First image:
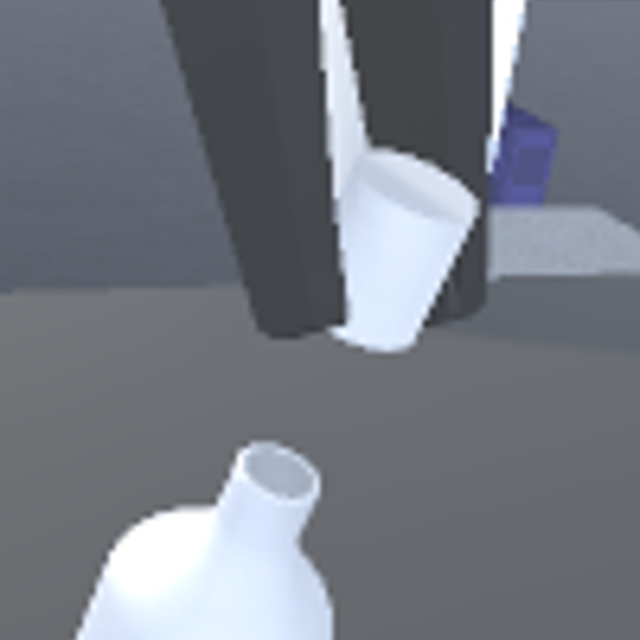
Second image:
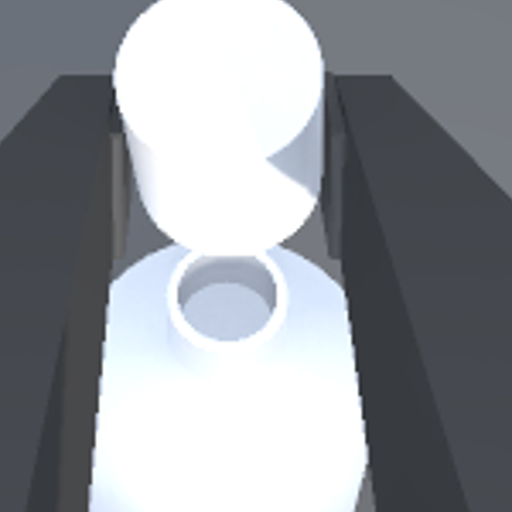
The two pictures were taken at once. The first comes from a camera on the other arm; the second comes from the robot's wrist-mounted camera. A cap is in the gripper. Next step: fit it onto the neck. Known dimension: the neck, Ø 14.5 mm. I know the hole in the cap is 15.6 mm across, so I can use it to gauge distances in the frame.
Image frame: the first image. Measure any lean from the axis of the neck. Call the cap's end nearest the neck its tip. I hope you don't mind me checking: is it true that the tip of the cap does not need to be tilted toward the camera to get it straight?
Yes
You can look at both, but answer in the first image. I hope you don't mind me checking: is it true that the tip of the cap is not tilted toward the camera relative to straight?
No
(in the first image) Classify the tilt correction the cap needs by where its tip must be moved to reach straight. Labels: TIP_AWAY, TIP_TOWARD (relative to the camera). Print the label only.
TIP_AWAY
